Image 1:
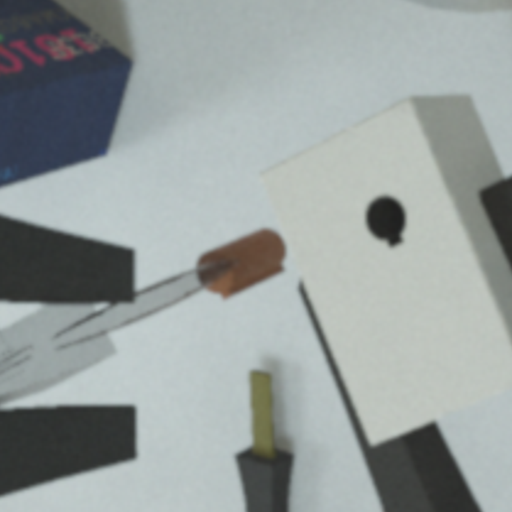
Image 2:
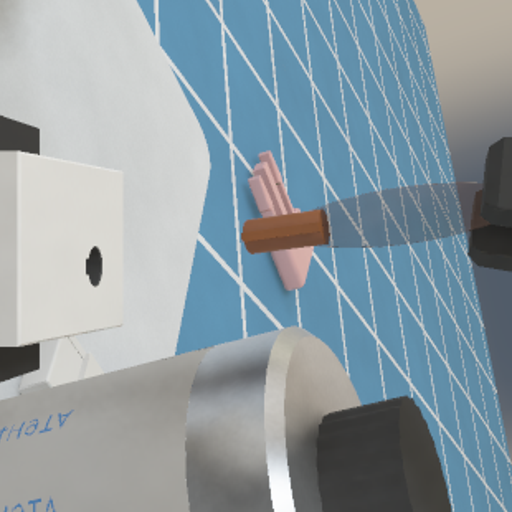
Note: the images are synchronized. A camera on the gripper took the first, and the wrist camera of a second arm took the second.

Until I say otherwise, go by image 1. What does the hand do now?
Tilt the held component's back end 8 deg up in the image and 6 deg closer to the camera, pivoting on its leading end. Move the held component 0.8 mm up in the image and 3.4 mm closer to the camera. Then push it straight in.
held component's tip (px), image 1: (269, 247)
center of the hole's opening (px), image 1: (385, 218)
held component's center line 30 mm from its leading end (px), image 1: (66, 337)
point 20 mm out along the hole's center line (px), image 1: (293, 235)
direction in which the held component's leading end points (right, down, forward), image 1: [0.46, -0.30, 0.84]
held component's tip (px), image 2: (248, 237)
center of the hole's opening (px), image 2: (95, 266)
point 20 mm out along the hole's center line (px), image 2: (257, 267)
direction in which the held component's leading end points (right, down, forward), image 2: [-0.94, 0.13, 0.33]
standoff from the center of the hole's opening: 19.0 mm
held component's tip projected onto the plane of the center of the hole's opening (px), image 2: (95, 237)
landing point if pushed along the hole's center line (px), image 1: (358, 230)
